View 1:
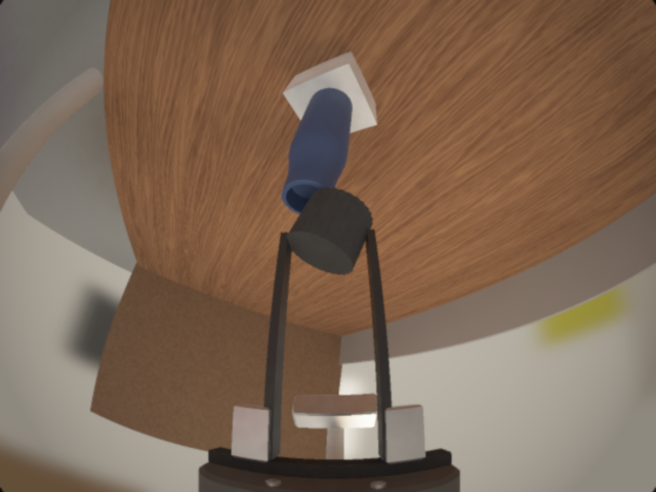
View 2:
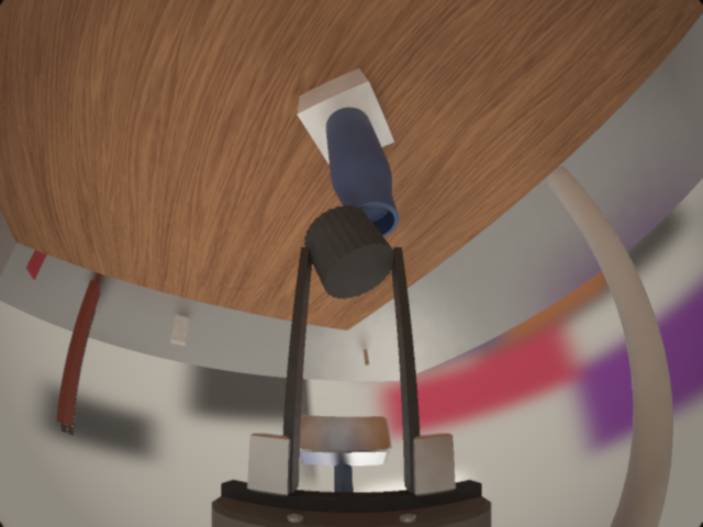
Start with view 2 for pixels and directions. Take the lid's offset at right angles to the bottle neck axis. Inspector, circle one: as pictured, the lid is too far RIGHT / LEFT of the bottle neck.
Left
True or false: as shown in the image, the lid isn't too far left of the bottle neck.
False
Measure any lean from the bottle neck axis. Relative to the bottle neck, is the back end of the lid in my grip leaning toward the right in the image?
Yes
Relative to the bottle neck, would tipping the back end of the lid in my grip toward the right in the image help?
No
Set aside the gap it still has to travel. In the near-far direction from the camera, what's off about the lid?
It's too near the camera.
